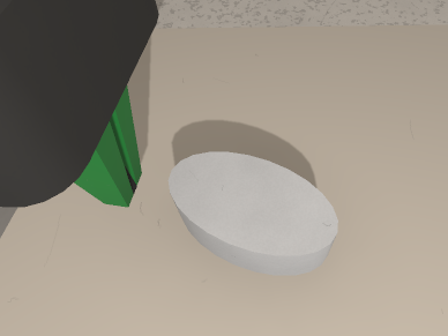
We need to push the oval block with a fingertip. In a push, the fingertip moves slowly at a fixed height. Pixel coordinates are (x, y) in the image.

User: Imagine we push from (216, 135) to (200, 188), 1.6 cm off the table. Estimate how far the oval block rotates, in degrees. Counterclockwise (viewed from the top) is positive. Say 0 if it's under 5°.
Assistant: 26
